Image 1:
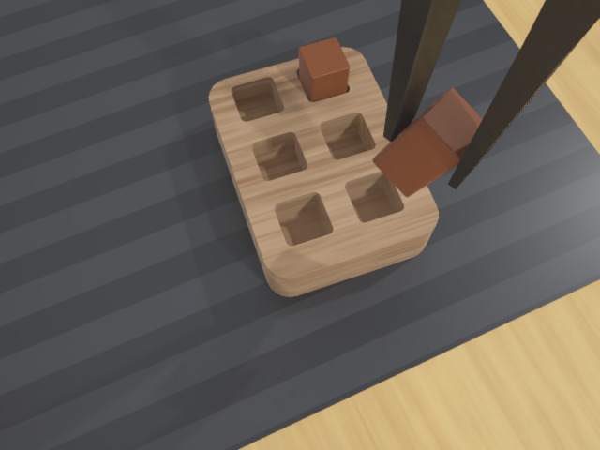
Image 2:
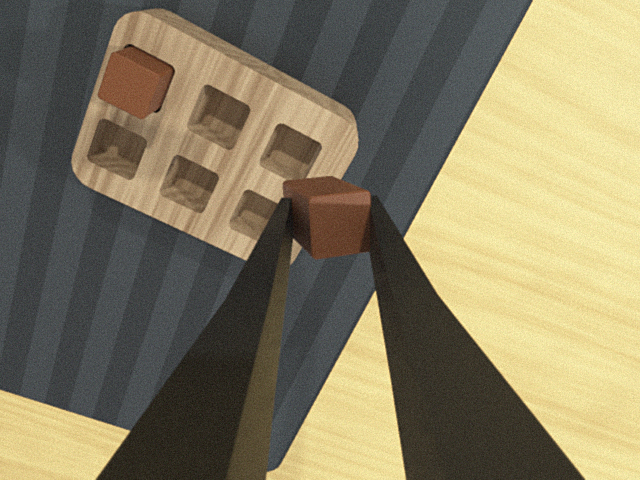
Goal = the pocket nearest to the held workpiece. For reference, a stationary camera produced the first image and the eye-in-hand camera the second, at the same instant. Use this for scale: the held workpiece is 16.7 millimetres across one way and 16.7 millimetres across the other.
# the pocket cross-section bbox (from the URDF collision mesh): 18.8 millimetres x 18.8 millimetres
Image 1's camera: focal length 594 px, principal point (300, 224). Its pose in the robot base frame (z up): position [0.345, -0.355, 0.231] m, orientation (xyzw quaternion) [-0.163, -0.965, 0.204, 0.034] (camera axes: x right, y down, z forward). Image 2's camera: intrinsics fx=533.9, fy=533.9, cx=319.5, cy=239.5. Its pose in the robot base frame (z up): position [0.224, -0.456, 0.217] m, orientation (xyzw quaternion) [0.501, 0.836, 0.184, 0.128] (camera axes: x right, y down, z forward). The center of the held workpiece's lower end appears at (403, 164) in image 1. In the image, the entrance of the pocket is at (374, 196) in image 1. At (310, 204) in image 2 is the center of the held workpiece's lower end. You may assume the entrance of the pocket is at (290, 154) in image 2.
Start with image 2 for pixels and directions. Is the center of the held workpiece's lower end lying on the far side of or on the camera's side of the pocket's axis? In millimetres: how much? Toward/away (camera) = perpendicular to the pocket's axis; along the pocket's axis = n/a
1.8 mm to the far side
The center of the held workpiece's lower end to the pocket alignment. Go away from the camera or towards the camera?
towards
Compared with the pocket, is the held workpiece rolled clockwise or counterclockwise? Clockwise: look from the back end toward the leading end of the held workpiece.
counterclockwise
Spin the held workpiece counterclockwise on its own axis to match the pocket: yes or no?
no
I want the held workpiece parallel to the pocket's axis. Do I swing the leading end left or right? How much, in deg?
16° right
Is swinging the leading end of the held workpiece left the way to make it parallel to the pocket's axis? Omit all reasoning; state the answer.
no
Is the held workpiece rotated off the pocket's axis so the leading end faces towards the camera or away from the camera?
away
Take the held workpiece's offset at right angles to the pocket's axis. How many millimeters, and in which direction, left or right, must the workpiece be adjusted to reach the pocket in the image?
9.8 mm, left
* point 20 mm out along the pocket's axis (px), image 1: (380, 171)
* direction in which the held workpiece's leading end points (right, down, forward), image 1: [-0.36, 0.30, 0.88]
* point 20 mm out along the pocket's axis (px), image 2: (285, 171)
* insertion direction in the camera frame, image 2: [0.03, -0.44, 0.90]
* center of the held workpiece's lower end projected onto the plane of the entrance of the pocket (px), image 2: (314, 164)
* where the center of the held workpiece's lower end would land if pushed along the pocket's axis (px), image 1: (386, 217)
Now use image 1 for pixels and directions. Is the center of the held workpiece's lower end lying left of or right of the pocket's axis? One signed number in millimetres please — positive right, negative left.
+6.7
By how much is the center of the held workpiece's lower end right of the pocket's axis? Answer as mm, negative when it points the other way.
+6.7
